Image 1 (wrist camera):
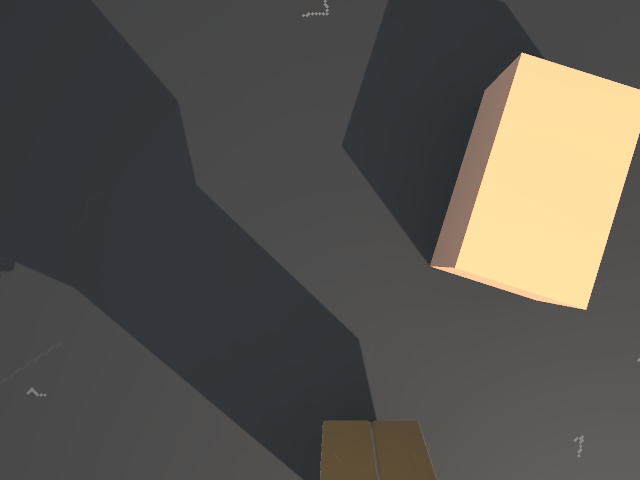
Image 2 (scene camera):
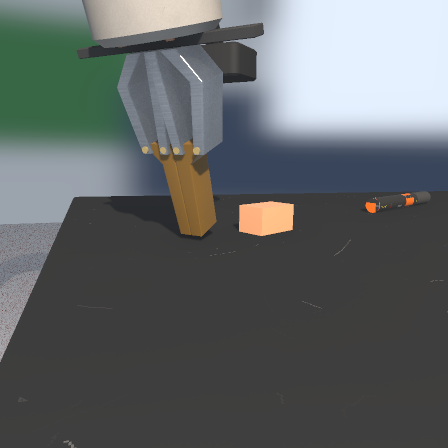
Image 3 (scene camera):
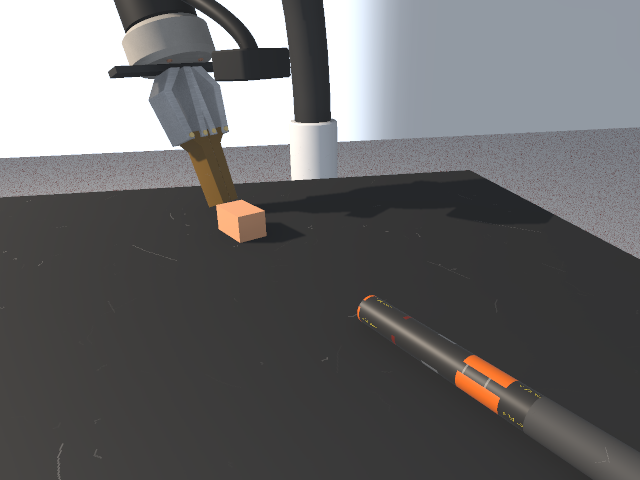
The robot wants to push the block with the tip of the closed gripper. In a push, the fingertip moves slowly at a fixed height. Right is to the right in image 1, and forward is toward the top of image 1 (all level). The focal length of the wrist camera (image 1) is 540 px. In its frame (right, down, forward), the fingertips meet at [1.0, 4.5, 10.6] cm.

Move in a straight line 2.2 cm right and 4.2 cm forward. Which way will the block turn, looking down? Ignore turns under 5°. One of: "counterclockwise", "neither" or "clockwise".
neither
